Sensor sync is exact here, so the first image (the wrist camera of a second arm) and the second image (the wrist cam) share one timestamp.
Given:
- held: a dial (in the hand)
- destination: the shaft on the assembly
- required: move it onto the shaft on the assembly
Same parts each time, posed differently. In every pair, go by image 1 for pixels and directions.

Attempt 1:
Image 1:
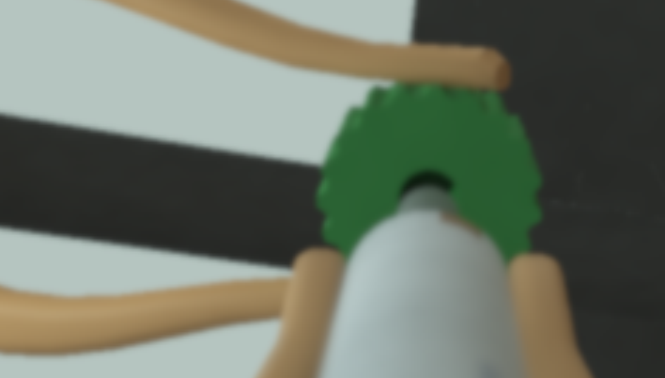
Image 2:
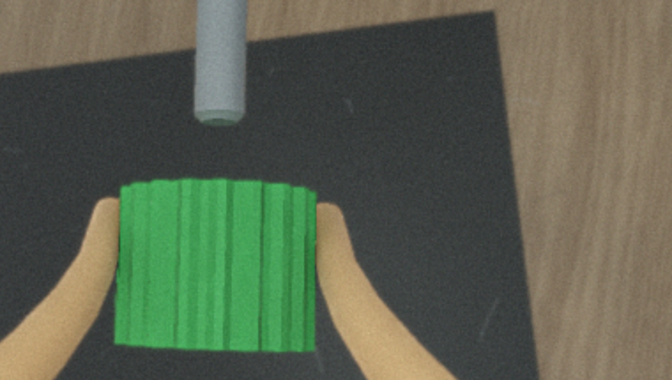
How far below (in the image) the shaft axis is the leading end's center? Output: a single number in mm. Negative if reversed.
0.0
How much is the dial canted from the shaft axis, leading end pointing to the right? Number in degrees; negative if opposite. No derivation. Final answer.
0.0
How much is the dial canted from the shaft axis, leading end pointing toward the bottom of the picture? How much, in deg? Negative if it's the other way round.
0.0
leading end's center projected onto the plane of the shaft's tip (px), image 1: (428, 216)

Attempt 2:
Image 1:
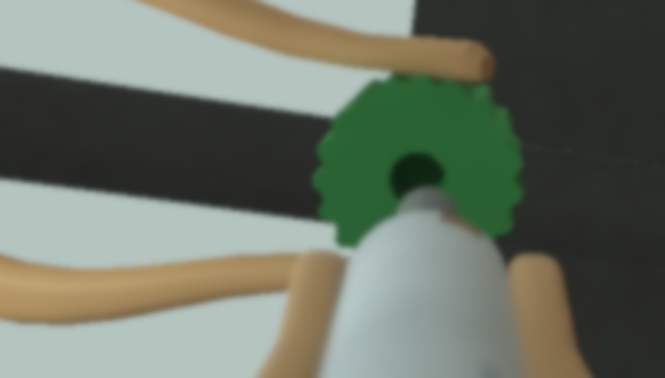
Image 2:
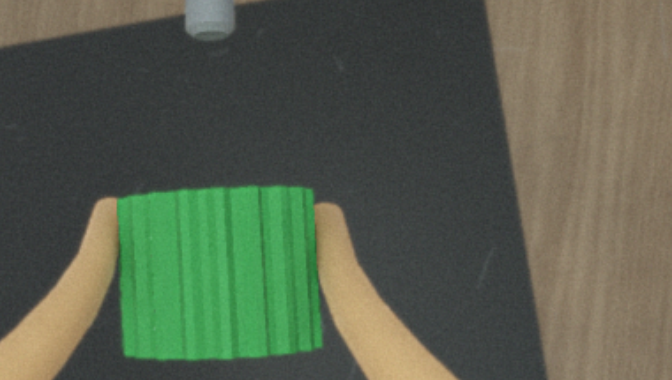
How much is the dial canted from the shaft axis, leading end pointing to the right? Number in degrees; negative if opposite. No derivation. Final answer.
-2.3
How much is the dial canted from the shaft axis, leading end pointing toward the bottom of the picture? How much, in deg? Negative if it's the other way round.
-1.9
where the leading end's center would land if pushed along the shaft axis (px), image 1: (414, 216)

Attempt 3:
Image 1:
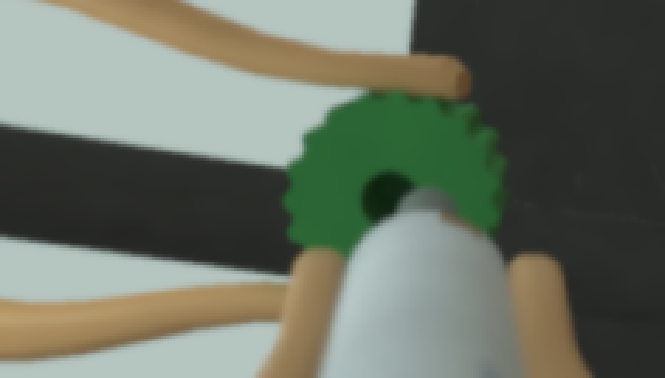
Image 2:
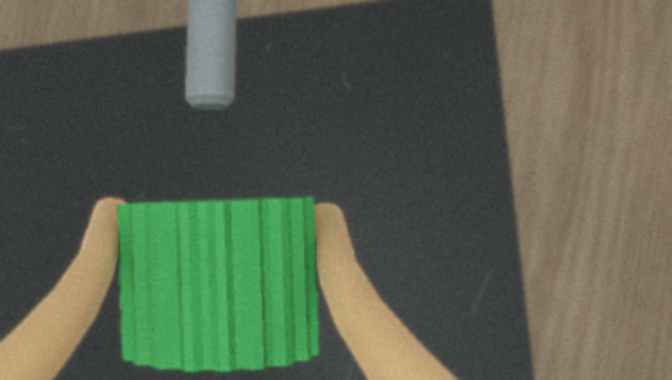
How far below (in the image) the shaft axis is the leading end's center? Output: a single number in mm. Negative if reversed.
+1.0
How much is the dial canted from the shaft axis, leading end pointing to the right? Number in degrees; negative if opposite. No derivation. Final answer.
-5.9
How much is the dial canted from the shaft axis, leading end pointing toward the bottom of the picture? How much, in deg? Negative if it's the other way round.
-3.5
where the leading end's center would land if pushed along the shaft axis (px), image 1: (386, 224)

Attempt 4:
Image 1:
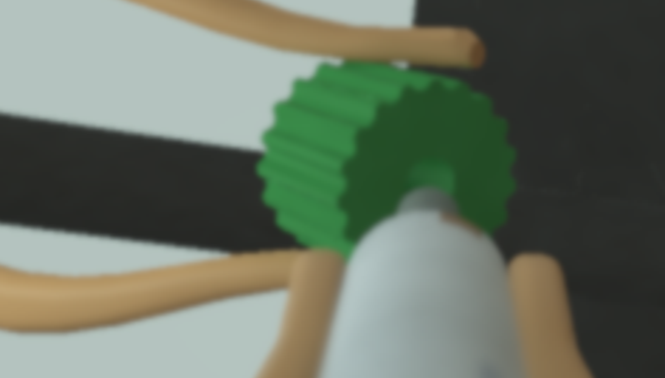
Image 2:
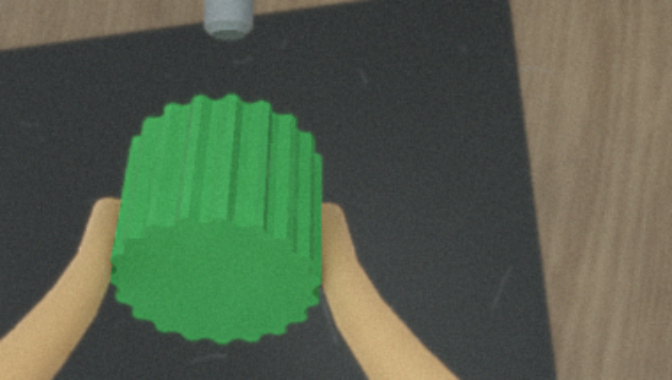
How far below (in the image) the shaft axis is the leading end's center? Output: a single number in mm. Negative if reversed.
-0.1
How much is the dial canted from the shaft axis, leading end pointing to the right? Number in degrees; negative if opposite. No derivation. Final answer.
+34.0
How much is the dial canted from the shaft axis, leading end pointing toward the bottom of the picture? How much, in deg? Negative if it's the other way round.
+2.7
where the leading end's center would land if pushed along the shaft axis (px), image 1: (429, 215)

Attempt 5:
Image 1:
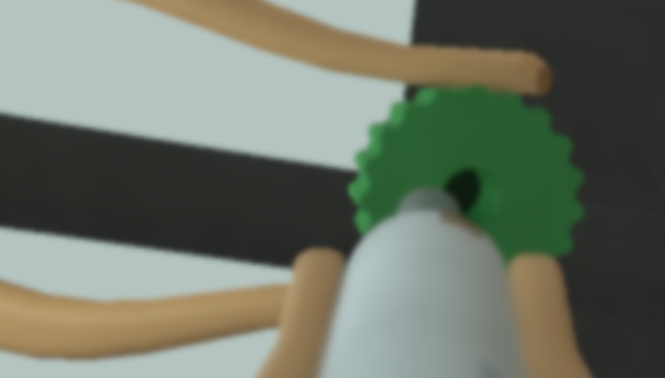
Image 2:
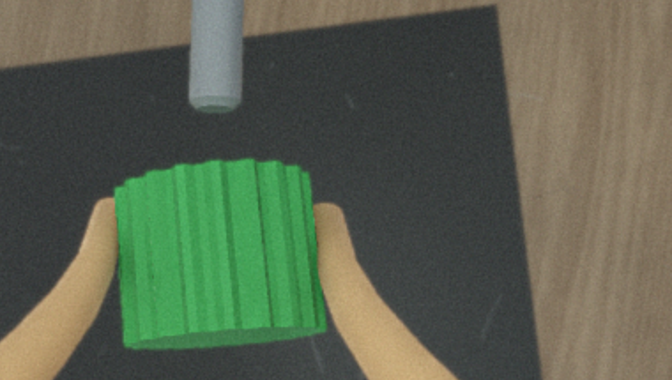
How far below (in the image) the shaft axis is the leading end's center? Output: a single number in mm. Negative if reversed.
-0.3
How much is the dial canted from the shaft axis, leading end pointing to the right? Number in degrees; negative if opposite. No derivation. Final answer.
+6.1
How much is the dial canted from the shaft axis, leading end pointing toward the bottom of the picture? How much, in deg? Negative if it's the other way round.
-6.6
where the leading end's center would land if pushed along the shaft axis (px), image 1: (473, 214)

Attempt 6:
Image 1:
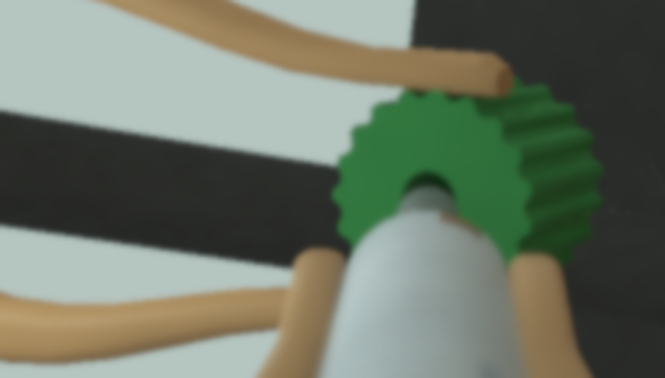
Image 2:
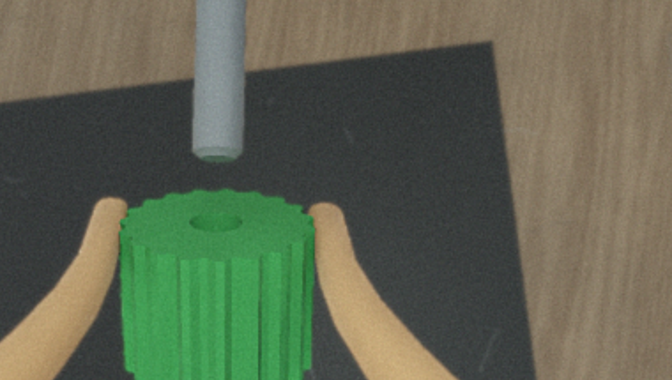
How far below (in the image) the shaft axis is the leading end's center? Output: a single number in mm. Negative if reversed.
0.0
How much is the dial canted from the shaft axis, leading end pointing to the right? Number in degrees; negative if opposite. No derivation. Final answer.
-28.7
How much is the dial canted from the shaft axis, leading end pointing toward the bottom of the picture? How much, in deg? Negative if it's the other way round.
-1.9
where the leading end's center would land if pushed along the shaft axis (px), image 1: (428, 216)
